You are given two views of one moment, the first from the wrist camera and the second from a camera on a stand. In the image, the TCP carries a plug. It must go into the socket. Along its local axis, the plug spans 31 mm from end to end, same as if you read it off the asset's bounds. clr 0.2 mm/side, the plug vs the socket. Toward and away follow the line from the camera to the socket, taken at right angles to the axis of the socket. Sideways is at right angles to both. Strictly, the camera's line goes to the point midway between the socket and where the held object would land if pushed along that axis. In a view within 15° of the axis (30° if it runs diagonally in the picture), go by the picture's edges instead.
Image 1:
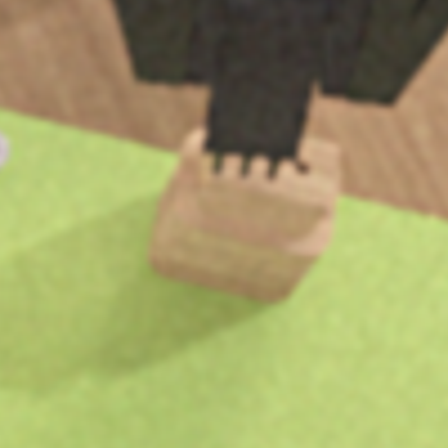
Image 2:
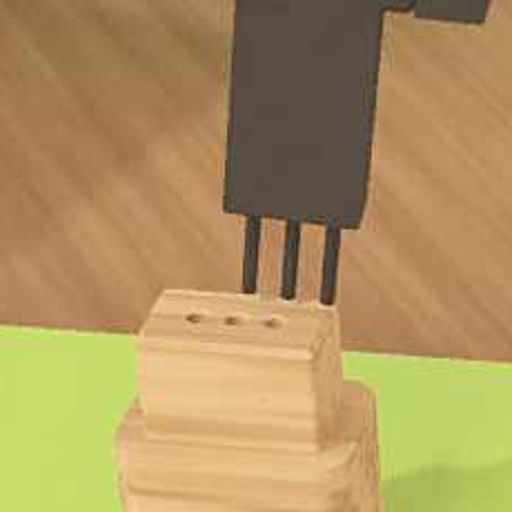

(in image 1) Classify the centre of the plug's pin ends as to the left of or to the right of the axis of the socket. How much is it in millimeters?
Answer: 2 mm left
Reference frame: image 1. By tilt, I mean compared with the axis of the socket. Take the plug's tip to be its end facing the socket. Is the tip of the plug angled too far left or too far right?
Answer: Too far right
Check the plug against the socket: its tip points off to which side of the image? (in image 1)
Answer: Right
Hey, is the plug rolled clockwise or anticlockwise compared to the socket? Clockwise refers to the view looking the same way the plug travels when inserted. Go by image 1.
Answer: Anticlockwise
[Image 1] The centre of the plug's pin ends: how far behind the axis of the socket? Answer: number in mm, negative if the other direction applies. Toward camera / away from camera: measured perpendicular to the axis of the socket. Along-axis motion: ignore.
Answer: -3
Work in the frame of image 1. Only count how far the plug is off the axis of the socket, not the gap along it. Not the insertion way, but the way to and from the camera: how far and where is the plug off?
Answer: 3 mm too close to the camera
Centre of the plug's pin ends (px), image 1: (244, 173)
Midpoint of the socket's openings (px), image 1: (276, 161)
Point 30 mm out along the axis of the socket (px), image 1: (363, 16)
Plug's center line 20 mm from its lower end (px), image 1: (264, 71)
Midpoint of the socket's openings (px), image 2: (235, 318)
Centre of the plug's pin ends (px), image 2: (288, 295)
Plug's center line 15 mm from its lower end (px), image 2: (303, 90)
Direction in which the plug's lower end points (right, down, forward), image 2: [-0.01, 0.76, 0.65]
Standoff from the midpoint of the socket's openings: 1 mm
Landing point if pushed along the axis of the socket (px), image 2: (288, 303)
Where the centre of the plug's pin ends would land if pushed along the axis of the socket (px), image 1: (242, 175)
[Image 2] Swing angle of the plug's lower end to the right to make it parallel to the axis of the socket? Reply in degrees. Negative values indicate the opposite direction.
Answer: 7
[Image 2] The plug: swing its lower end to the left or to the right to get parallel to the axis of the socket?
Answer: Right
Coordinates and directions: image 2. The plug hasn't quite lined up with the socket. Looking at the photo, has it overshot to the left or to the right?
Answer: It has overshot to the right.
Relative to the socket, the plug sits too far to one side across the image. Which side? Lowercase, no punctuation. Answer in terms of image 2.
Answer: right
